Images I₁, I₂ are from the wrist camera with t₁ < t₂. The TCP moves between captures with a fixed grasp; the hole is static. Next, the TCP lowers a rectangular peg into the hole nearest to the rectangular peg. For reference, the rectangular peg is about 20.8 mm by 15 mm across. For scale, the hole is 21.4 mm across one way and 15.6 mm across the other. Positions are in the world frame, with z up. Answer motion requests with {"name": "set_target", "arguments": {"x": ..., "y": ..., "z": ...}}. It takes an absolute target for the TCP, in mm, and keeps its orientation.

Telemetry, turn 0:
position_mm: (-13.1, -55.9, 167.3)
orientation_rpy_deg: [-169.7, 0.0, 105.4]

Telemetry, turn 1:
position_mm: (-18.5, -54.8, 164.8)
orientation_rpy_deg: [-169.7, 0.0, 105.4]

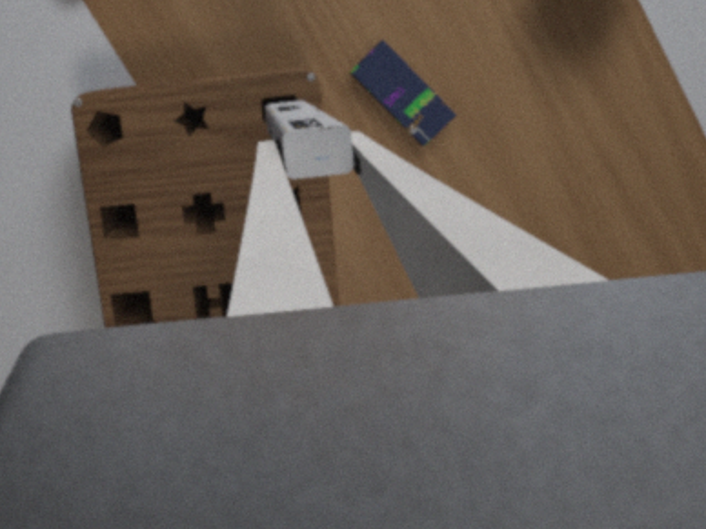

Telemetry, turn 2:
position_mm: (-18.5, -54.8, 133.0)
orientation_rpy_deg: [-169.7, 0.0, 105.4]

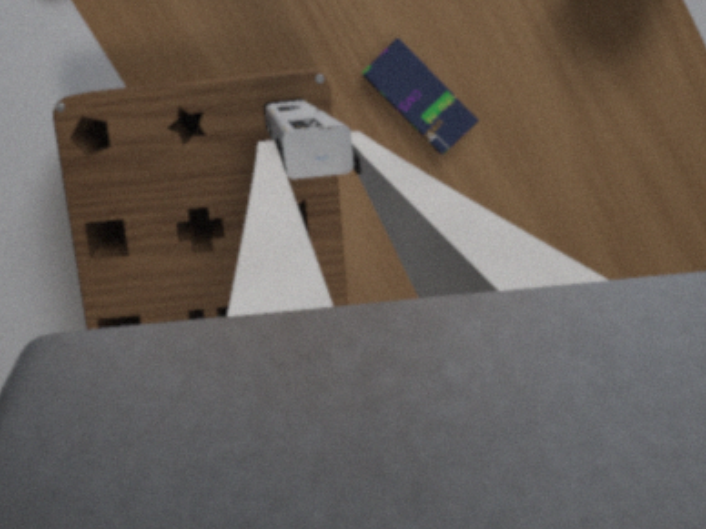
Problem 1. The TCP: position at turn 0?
(-13.1, -55.9, 167.3)
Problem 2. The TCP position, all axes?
(-18.5, -54.8, 133.0)
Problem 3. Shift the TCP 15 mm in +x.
{"name": "set_target", "arguments": {"x": -3.5, "y": -54.8, "z": 133.0}}
